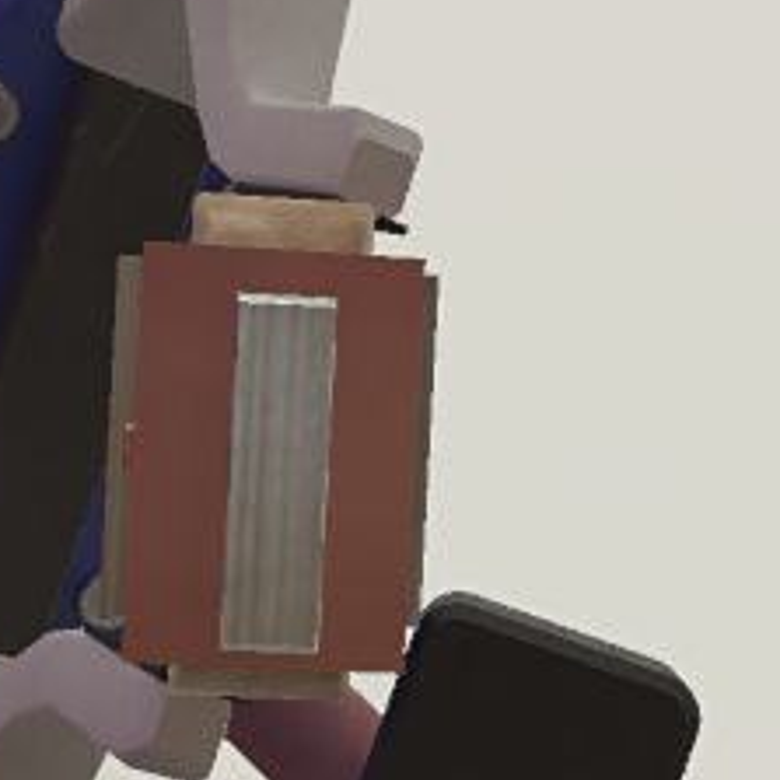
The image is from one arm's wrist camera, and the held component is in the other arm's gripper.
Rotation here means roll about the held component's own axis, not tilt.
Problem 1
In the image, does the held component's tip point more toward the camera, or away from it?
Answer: Toward

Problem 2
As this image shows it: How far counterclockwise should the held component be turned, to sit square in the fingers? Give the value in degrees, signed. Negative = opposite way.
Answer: -15.6

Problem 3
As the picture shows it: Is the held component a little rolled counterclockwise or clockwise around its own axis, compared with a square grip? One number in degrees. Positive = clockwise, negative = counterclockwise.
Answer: -15.6

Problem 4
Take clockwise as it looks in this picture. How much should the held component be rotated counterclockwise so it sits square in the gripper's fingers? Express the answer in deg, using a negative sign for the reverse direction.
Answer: -15.6

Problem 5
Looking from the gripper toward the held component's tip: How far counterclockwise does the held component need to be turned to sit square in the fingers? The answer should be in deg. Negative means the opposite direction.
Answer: 15.6
